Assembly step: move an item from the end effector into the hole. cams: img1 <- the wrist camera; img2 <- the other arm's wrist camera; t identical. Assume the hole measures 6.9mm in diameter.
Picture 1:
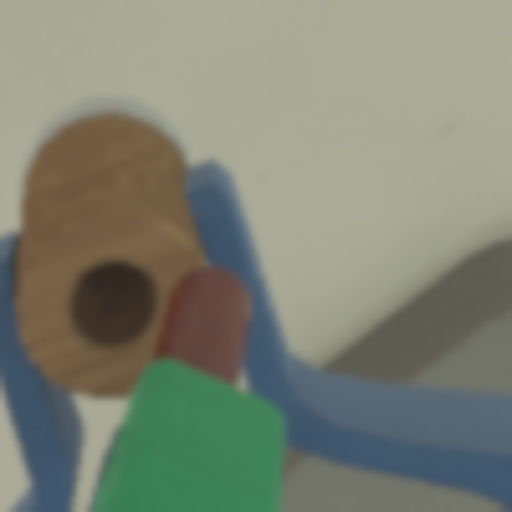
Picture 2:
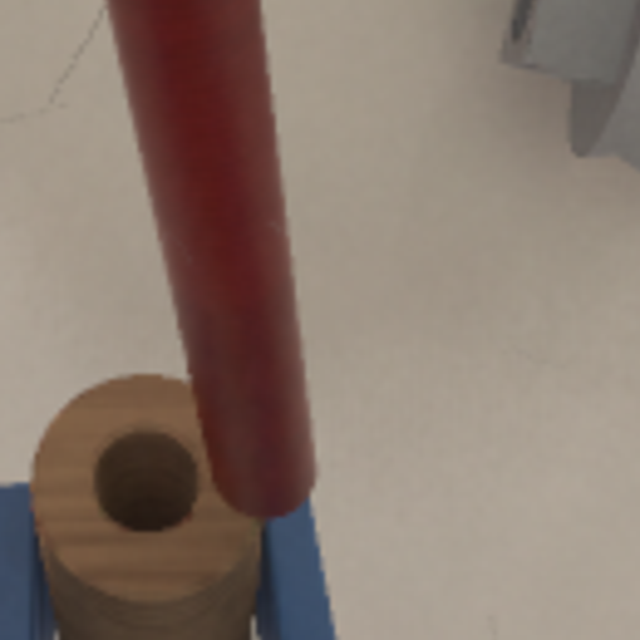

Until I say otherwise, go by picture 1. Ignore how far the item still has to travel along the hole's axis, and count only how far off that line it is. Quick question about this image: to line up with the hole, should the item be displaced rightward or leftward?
It should be displaced leftward.

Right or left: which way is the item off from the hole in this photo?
It's off to the right.

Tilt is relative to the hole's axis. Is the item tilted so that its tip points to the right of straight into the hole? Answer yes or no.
yes

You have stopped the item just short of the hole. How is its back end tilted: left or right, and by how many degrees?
Left, 7°
